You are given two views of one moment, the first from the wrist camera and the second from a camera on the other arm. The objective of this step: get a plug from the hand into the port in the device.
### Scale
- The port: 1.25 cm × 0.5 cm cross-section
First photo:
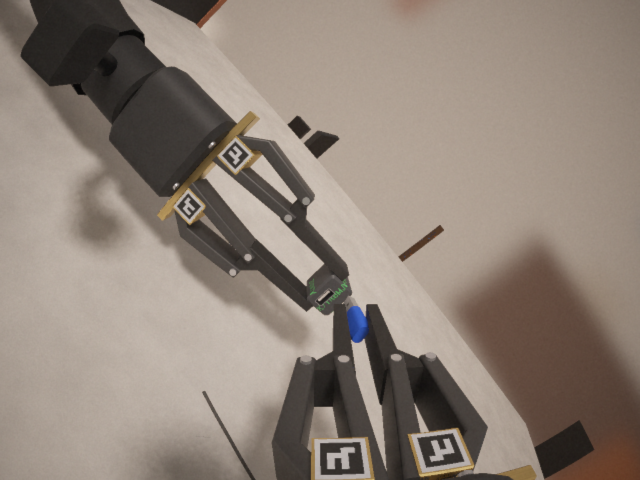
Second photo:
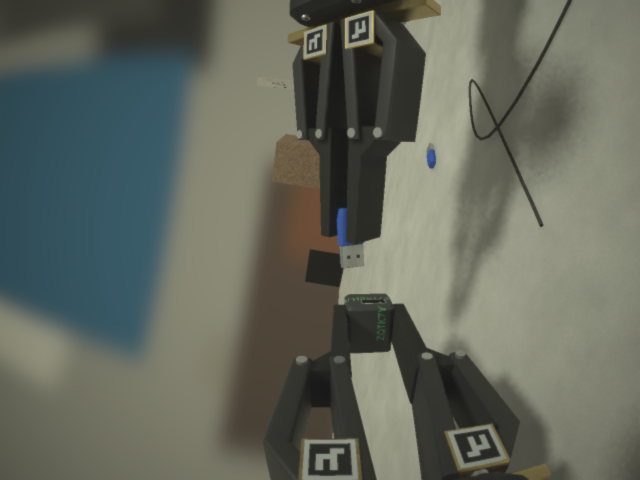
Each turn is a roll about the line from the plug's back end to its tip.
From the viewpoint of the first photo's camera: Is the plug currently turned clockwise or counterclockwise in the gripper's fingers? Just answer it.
Clockwise
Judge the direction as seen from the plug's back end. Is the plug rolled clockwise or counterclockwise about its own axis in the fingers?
Clockwise
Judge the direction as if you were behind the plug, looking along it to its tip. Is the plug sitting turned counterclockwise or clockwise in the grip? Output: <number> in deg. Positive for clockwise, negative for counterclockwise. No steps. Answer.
31
